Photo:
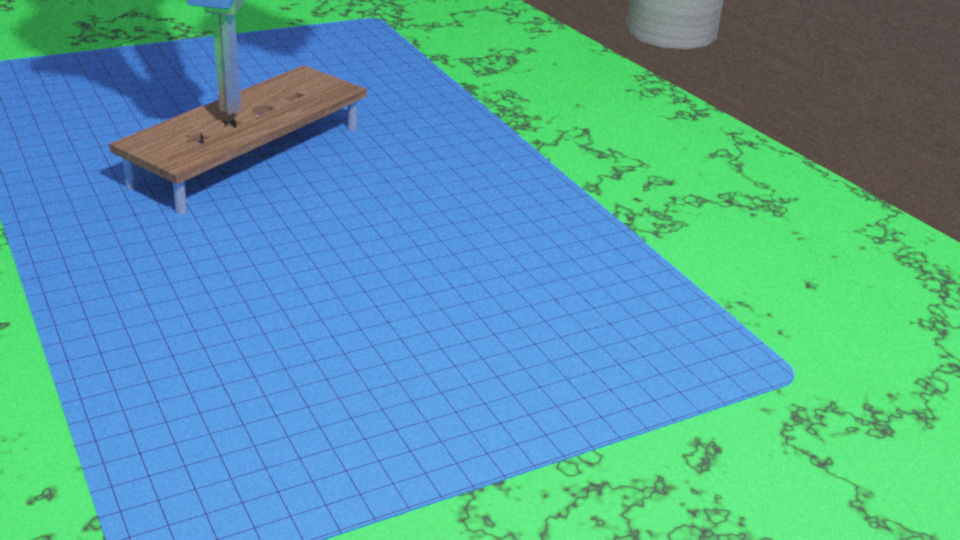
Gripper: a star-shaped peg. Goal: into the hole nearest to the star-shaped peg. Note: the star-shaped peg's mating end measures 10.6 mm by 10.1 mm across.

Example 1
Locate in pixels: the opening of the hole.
(231, 123)

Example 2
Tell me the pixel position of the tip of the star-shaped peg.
(231, 109)

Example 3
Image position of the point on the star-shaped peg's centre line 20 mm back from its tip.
(228, 71)

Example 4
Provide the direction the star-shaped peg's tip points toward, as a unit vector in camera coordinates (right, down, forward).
[-0.06, 0.83, 0.55]

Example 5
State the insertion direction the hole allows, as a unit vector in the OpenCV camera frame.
[-0.07, 0.83, 0.55]

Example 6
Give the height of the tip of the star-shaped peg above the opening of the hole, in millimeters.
7.5

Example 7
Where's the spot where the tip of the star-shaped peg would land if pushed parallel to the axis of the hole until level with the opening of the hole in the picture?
(232, 124)

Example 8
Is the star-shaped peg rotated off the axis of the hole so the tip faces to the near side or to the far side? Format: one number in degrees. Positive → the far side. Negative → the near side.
0

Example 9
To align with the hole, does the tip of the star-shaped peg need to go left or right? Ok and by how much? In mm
0.5 mm left

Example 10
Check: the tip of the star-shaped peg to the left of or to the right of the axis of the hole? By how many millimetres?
0.5 mm right
